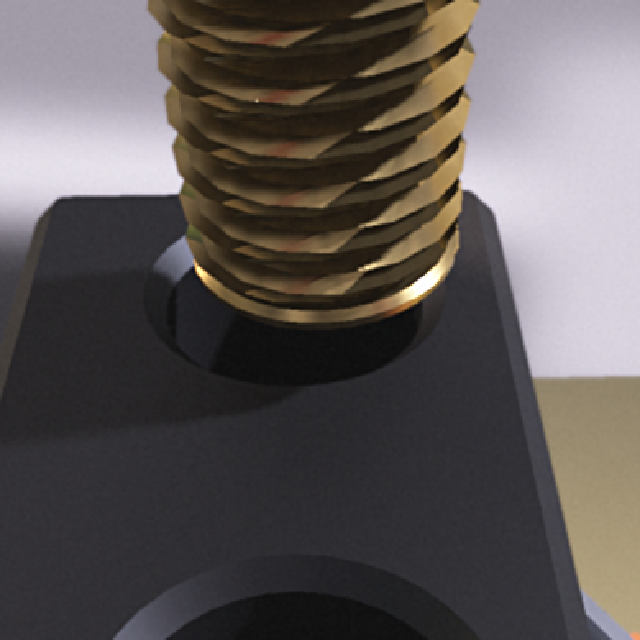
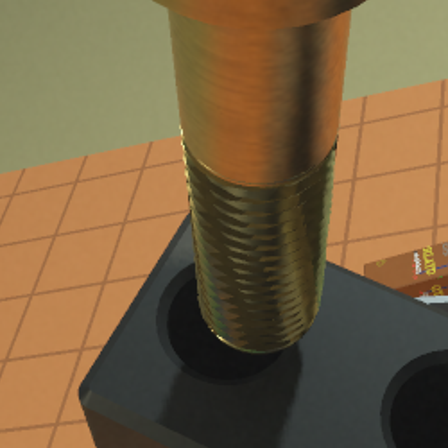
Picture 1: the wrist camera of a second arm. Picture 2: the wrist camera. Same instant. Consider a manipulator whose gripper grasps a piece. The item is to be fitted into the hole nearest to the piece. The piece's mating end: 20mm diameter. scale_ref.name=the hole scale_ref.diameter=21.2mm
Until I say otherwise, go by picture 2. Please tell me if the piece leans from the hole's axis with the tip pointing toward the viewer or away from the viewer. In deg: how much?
Away, 3°
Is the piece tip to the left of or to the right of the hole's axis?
Right
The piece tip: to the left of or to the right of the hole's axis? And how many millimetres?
Right, 5 mm
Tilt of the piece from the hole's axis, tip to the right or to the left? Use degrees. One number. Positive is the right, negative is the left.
0
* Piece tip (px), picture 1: (324, 251)
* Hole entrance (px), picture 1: (294, 288)
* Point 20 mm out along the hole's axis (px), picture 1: (290, 28)
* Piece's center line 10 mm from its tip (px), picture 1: (318, 119)
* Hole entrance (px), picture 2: (229, 317)
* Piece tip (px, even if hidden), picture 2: (259, 299)
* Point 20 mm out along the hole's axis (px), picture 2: (225, 258)
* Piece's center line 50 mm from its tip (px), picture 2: (259, 136)
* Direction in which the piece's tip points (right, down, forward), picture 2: [-0.02, 0.50, 0.87]
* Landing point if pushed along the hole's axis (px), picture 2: (260, 317)
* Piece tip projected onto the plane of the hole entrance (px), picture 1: (323, 322)
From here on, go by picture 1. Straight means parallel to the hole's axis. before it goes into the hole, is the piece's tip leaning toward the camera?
no
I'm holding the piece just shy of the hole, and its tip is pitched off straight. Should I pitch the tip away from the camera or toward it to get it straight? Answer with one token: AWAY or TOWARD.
TOWARD
